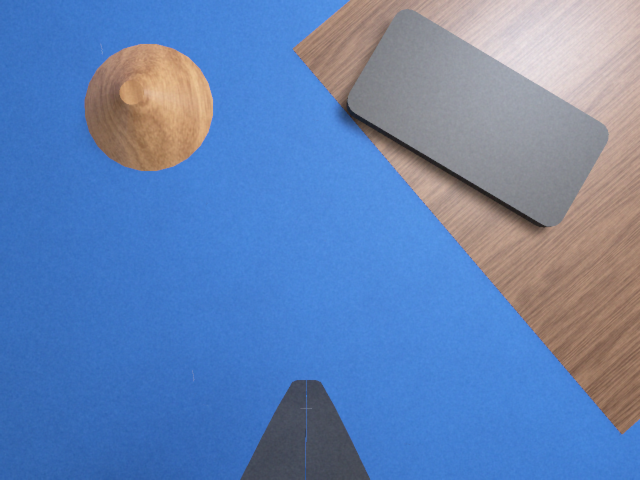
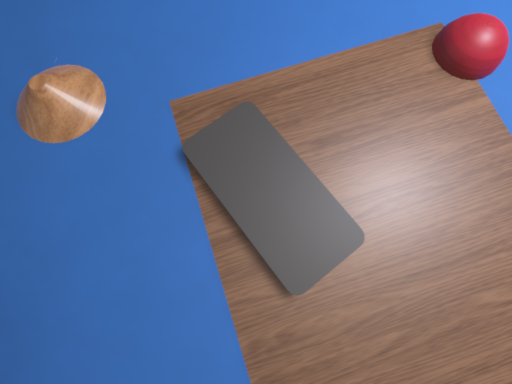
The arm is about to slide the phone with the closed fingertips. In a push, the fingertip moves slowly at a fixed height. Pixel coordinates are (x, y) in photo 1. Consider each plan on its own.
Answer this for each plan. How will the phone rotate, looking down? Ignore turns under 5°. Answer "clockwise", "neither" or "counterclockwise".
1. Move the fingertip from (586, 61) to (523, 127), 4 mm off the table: clockwise
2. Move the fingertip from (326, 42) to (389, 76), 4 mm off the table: neither
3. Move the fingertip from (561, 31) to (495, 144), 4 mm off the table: clockwise
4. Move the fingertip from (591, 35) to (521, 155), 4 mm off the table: clockwise
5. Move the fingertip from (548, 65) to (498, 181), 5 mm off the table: clockwise
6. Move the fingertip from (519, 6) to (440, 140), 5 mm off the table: counterclockwise
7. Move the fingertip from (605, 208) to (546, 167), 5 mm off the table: neither
